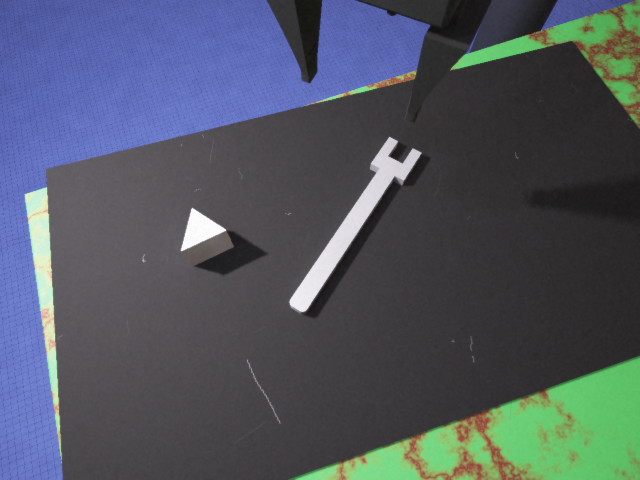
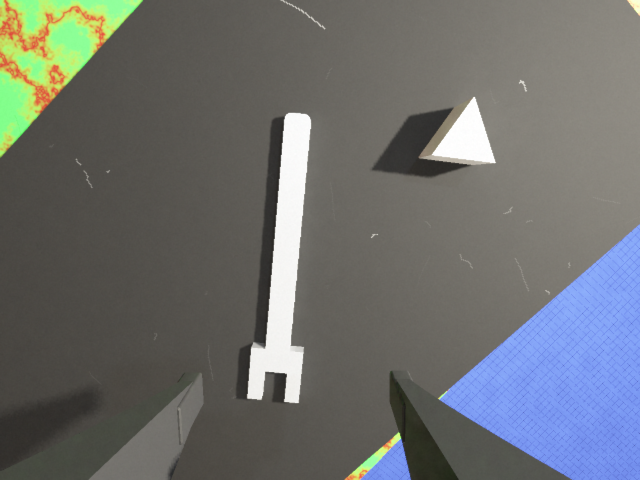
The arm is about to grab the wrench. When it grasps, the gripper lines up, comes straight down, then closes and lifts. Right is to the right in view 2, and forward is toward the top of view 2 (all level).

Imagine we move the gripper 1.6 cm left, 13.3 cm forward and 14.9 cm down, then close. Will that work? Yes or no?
No

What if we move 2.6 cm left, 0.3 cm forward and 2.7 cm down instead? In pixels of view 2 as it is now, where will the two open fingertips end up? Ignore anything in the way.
(160, 351) and (319, 350)

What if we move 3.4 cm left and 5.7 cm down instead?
(167, 332) and (303, 330)
